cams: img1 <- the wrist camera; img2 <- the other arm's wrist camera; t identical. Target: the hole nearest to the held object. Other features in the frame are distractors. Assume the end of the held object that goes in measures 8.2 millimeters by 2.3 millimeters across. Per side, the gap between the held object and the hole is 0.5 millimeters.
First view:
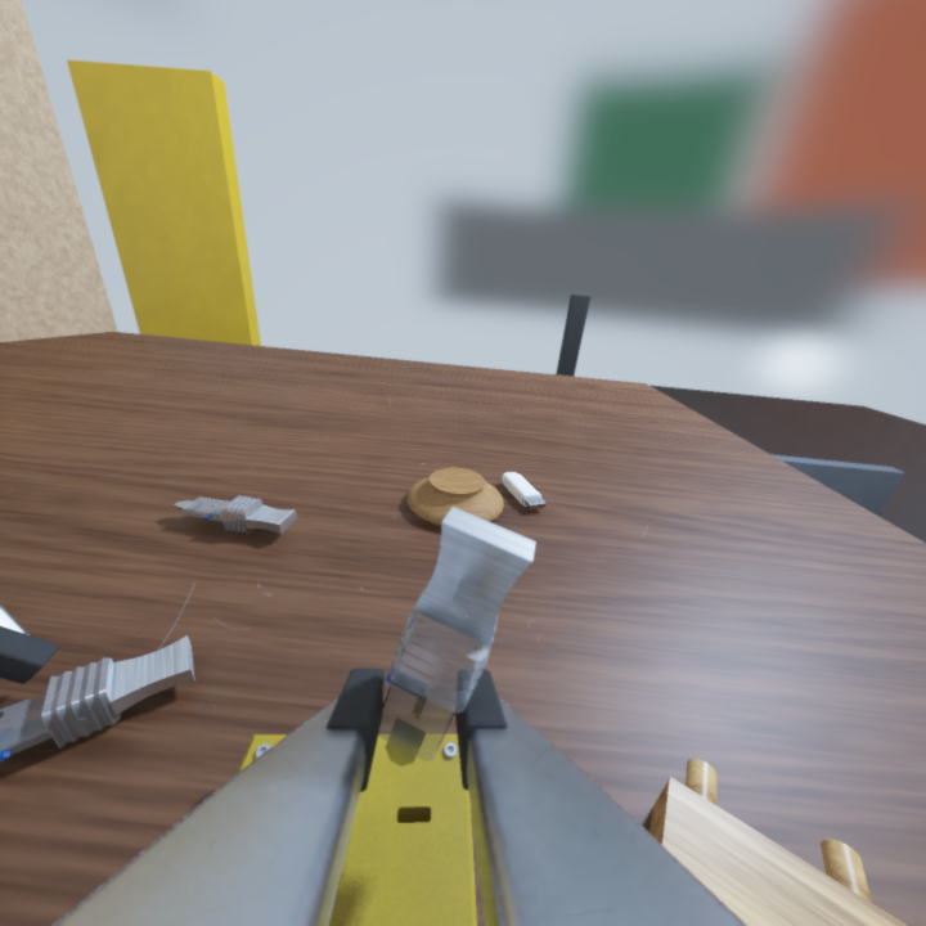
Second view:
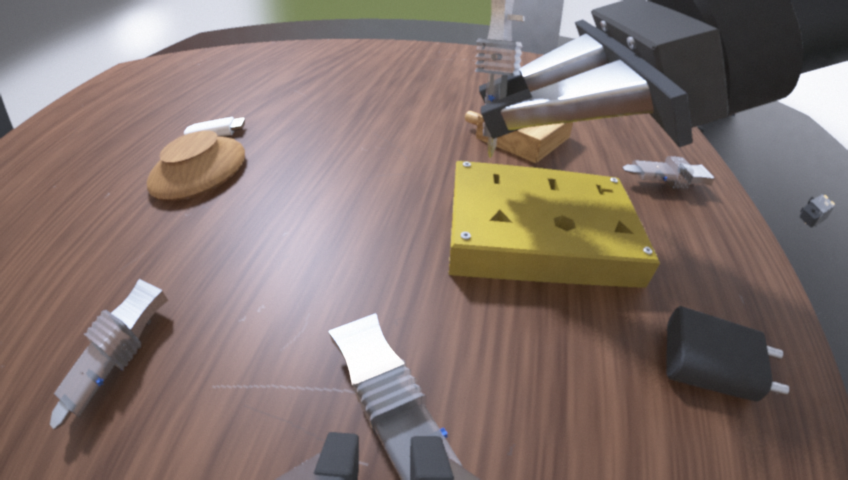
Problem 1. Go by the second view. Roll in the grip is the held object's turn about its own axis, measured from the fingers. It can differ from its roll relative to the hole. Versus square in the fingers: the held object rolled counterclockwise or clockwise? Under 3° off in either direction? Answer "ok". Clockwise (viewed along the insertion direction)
Clockwise

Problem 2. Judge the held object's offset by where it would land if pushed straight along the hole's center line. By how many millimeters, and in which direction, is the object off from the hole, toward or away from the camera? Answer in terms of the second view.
6 mm toward the camera

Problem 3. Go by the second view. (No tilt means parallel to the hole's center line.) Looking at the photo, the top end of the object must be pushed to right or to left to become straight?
right

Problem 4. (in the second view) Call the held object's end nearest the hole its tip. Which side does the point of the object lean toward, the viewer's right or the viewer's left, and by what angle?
The viewer's right, 2.0°

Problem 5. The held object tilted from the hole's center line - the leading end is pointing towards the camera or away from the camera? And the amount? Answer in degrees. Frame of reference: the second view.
Towards, 12.5°

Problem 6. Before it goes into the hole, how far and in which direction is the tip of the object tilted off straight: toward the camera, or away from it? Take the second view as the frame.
12.5° toward the camera

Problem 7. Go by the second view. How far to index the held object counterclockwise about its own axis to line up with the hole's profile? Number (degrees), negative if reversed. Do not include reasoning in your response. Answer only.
+19.0

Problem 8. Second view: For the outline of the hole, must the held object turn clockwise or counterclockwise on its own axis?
Counterclockwise
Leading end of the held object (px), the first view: (396, 761)
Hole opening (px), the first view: (413, 814)
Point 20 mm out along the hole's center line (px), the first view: (416, 773)
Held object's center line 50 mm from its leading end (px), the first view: (451, 628)
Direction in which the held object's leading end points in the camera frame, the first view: [-0.30, 0.87, 0.38]
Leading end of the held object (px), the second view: (490, 156)
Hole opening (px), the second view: (496, 178)
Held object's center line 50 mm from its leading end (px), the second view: (499, 47)
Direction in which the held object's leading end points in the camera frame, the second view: [-0.03, 0.87, 0.49]
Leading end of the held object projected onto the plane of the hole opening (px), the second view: (487, 183)
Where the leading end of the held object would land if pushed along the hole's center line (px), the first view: (396, 792)
